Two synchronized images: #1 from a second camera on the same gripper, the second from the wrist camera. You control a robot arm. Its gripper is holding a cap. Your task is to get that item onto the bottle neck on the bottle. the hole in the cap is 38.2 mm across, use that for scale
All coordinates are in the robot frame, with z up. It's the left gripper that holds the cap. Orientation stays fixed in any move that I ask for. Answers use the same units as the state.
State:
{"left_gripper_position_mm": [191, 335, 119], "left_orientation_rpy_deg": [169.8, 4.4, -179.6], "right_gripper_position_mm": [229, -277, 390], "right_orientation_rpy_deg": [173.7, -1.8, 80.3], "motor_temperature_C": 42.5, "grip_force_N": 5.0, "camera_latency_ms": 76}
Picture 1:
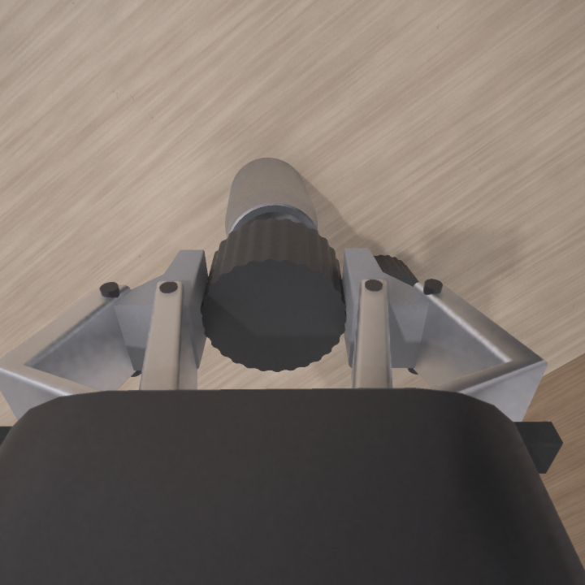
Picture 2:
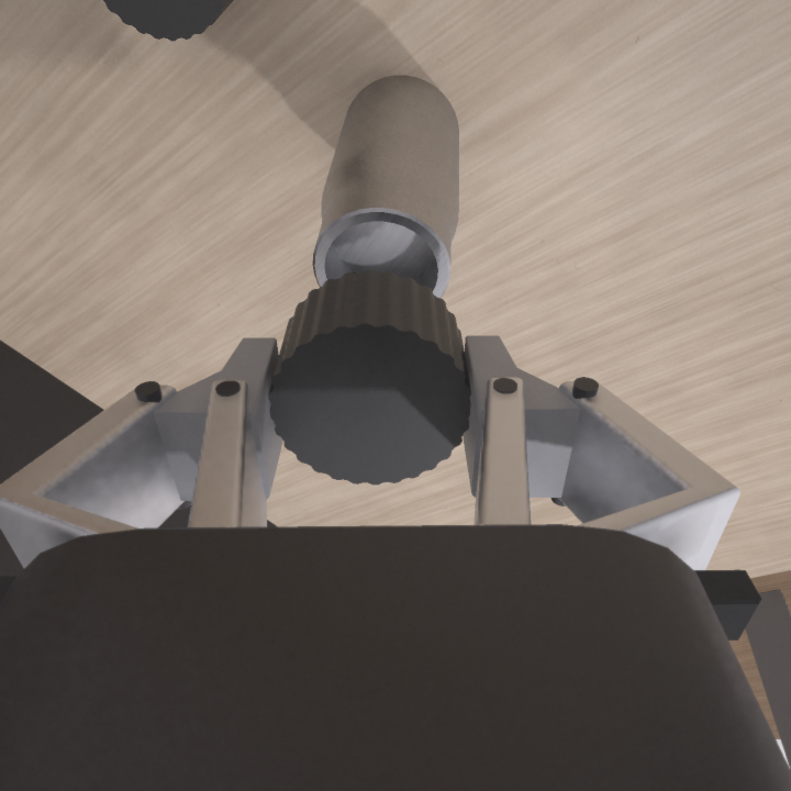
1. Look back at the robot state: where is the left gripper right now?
[191, 335, 119]

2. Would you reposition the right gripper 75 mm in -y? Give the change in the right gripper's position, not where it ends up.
[0, -75, 0]
